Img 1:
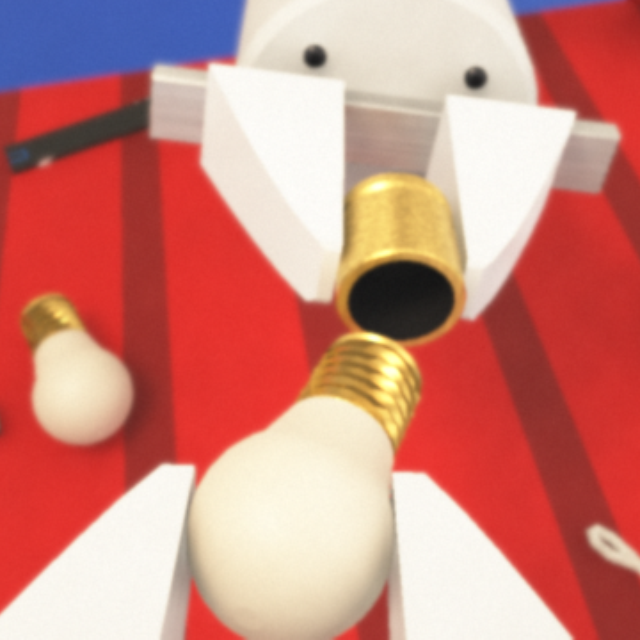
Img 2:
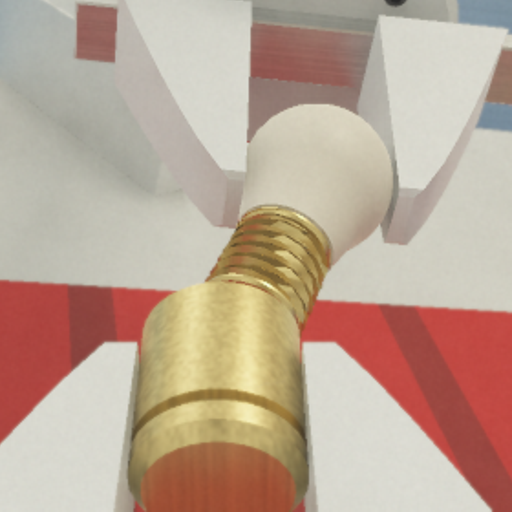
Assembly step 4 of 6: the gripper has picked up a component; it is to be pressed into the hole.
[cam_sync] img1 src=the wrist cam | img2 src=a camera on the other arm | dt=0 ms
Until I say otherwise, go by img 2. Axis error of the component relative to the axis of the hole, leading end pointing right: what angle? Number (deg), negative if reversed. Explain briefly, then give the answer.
Leading end at (247, 318)
30 mm back along its center line: (308, 195)
If it were straight, that would be at (246, 194)
The difference has a component of 61.5 px right
At about 5.67 px/mm, that's 61.5 / 5.67 = 10.8 mm
Its back end leans asin(10.8 / 30) = 21° that way, so its leading end points left
=> -21
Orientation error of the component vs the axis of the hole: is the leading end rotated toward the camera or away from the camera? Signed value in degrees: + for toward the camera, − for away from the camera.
-3
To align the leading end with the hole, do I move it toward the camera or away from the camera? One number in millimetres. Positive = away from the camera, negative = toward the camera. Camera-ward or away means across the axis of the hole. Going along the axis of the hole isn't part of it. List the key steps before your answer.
Img 2: leading end at (247, 318), hole at (221, 337)
Img 1: leading end at (373, 372), hole at (401, 301)
Let g be the gap along the axis, d the offset away from img 2's camera, and s the offset to the right in img 2
s ≈ 3.8 mm
In img 2 it looks 2.8 mm out along the axis: 0.73 g - 0.69 d + 0.01 s = 2.8
In img 1 it looks 10.9 mm out along the axis: 0.66 g + 0.72 d - 0.19 s = 10.9
Solving: g = 10.2 mm, d = 6.8 mm
=> -6.8
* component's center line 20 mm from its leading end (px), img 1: (330, 457)
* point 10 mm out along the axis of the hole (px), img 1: (405, 344)
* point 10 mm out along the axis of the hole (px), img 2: (222, 286)
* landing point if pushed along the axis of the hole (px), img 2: (248, 371)
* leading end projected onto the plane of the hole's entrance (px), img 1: (371, 329)
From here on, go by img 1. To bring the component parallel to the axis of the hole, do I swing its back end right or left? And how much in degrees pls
20 degrees right
